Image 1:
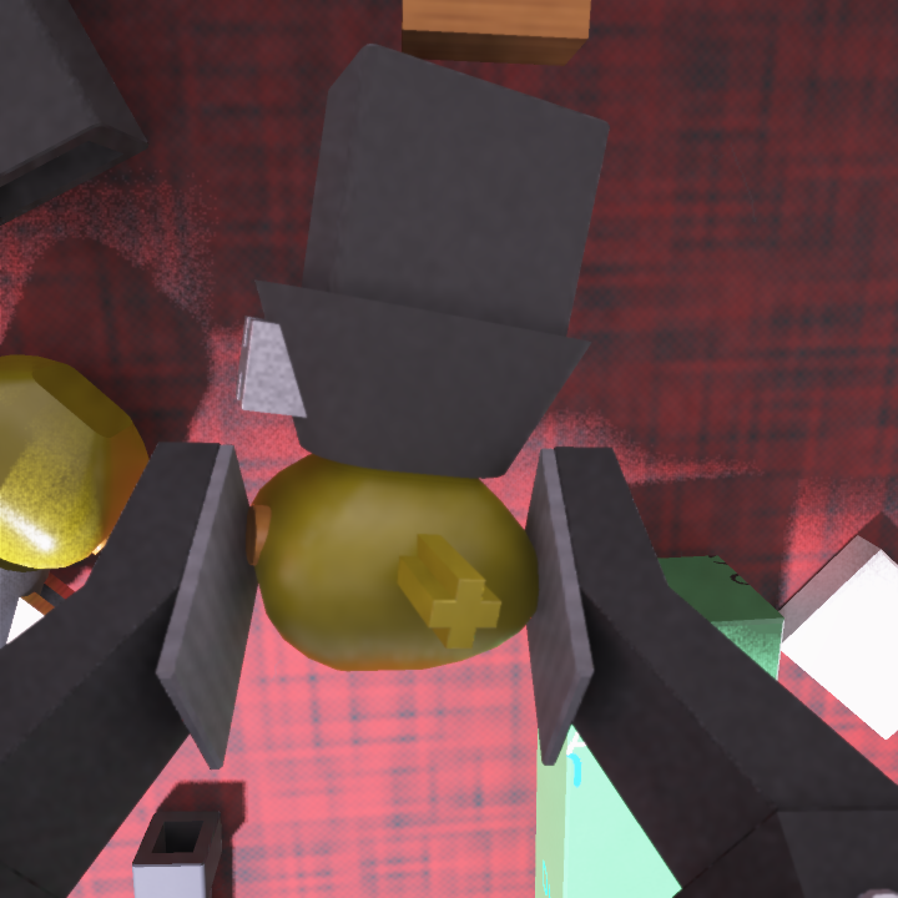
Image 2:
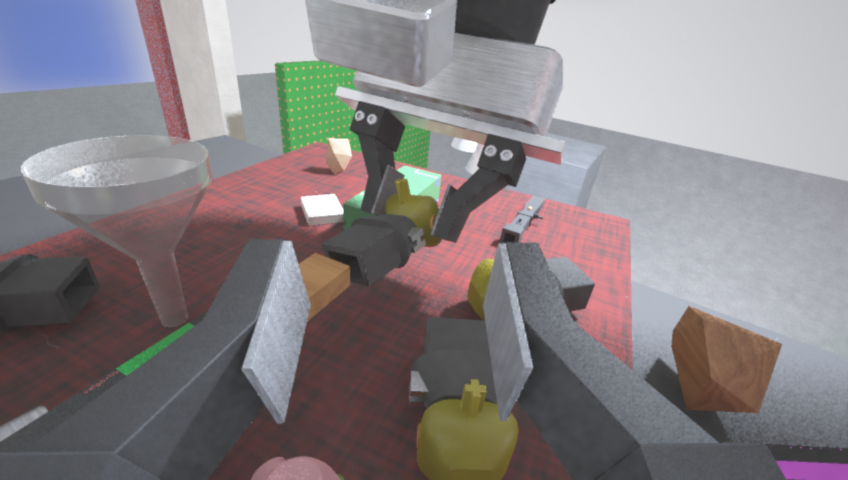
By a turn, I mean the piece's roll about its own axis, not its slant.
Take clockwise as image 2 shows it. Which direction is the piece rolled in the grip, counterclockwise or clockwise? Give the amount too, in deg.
18° counterclockwise
